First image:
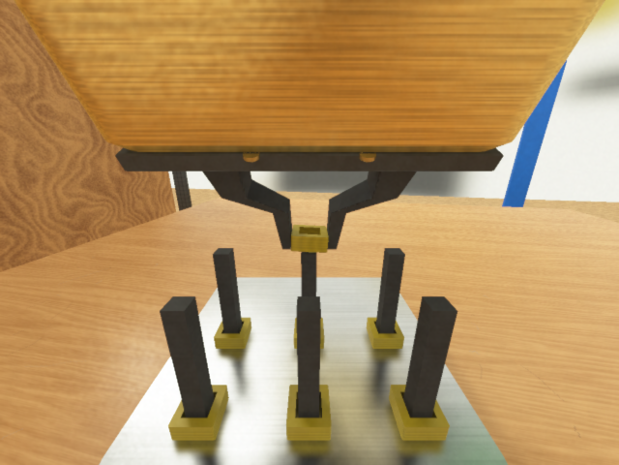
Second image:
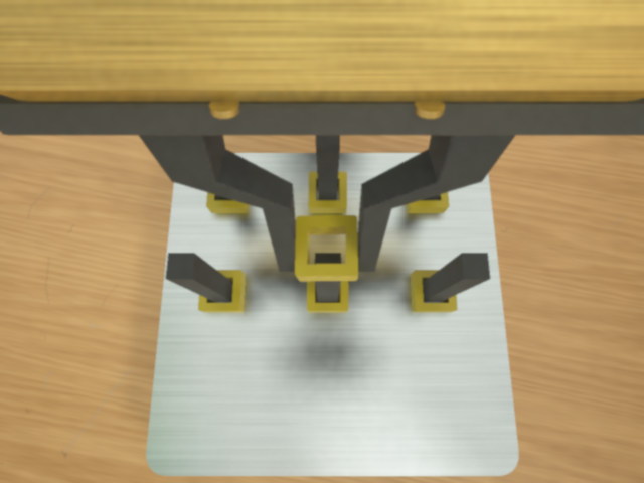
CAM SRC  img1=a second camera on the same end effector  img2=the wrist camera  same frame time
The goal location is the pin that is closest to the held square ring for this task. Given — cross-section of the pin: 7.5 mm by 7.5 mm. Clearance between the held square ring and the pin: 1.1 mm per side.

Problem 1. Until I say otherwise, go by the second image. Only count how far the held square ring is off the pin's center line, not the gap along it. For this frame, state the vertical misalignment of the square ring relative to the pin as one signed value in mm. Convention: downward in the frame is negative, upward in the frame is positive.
+2.9 mm
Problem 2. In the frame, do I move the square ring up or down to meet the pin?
down
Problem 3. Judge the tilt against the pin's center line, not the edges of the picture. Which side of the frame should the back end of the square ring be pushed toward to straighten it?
Right
